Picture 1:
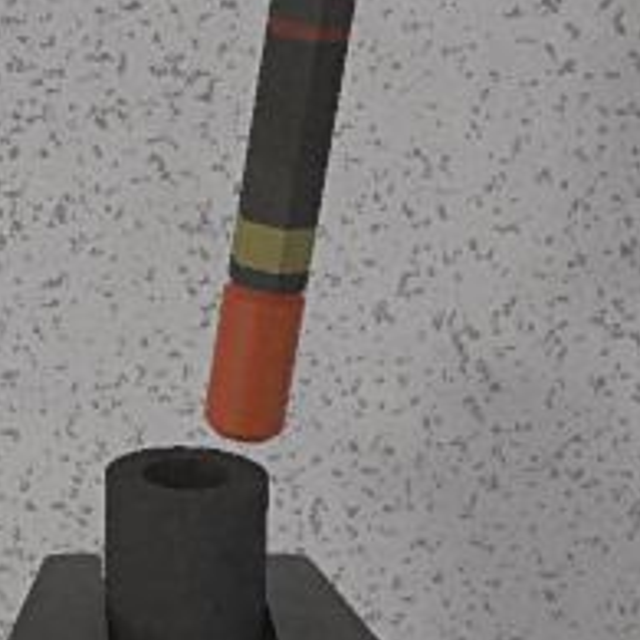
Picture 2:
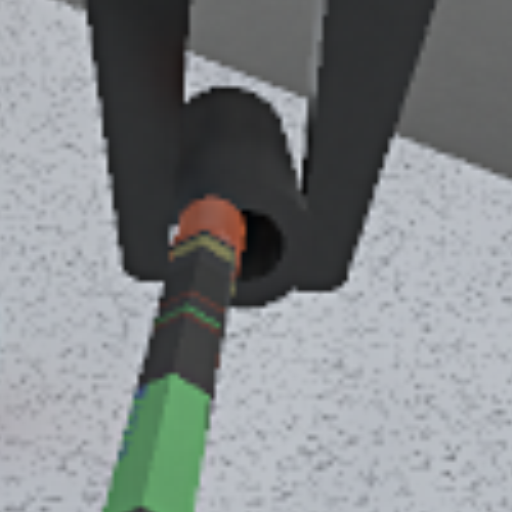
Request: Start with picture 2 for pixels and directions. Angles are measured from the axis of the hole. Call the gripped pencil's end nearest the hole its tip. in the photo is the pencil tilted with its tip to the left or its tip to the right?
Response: right
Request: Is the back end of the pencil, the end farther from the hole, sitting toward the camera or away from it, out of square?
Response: Toward the camera
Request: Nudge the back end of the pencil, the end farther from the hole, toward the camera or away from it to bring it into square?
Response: Away from it
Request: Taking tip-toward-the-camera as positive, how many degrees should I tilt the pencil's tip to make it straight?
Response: 5 degrees
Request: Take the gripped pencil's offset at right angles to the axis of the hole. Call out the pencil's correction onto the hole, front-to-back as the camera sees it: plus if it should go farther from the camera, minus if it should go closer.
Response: +4.9 mm
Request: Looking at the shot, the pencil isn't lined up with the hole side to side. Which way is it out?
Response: Left
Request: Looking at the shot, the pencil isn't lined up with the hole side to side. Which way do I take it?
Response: Right
